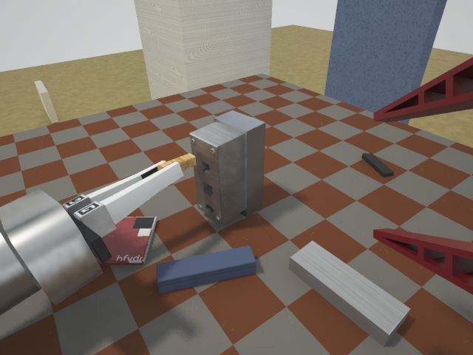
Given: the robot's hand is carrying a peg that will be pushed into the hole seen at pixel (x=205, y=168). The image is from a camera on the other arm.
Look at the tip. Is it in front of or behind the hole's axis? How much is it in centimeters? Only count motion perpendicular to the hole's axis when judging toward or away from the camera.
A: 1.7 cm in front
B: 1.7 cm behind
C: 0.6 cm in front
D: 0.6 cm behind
D
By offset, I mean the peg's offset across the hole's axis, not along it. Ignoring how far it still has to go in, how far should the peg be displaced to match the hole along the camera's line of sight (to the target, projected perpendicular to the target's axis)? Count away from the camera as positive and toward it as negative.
-6 mm
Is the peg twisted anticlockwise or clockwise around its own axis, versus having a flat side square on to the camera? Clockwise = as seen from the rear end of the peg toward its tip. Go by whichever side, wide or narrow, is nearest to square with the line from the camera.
clockwise
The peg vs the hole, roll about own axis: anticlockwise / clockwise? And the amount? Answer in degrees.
Hard to tell from this view: somewhere between 24° clockwise and 16° anticlockwise. A closer look or another angle would help.
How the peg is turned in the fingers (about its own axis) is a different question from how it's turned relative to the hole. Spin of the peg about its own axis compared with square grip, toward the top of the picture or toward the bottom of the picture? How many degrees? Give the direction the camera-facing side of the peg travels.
Hard to tell from this view: somewhere between 13° up and 28° down. A closer look or another angle would help.
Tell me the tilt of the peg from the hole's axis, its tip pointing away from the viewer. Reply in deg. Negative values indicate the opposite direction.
3
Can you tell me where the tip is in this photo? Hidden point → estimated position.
[192, 159]
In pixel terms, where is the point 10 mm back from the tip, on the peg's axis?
[183, 163]
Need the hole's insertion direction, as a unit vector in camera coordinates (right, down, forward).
[0.71, -0.41, 0.57]
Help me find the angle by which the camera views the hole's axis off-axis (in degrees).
59°
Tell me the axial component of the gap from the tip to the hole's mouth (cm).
0.5 cm
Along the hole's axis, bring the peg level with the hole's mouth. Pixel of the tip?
[196, 157]
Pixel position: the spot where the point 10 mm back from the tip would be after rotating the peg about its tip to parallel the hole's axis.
[183, 163]
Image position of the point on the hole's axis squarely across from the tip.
[201, 170]
